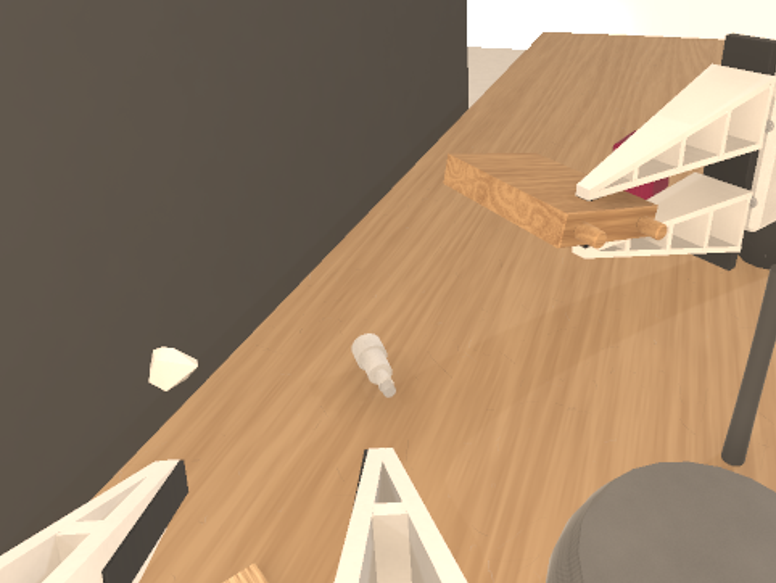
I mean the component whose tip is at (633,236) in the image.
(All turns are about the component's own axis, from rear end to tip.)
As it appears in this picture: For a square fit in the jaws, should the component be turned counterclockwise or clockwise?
Counterclockwise

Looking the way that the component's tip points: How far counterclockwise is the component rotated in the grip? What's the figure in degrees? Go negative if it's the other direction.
13
